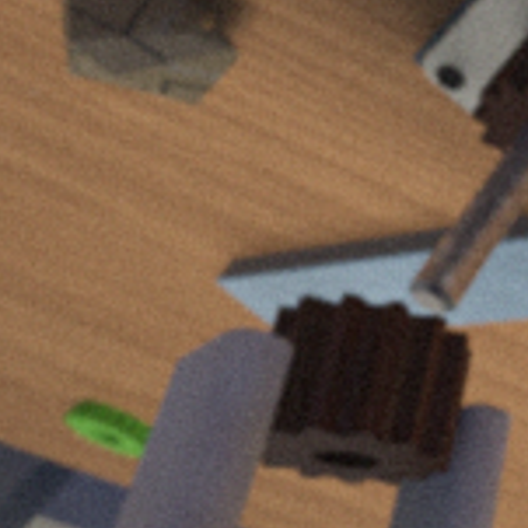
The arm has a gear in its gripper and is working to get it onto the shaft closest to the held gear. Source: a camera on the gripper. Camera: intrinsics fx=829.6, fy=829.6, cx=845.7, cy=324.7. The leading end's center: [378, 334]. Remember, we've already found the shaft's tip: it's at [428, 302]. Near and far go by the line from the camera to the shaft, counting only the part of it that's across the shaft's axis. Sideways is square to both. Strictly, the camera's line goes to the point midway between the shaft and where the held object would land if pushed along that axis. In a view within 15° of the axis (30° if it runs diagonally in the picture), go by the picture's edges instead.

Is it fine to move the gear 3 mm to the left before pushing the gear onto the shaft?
No. That move goes the wrong way. Swing the gear's rear end 18° to the left, pivoting on its leading end. Shift the gear 3 mm to the right. Then push it straight on.
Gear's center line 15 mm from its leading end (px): [351, 440]
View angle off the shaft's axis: 62°
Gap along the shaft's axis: 8 mm
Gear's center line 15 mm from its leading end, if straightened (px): [312, 427]
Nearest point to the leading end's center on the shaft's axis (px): [398, 344]
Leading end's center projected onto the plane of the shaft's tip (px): [409, 292]
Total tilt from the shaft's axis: 18°
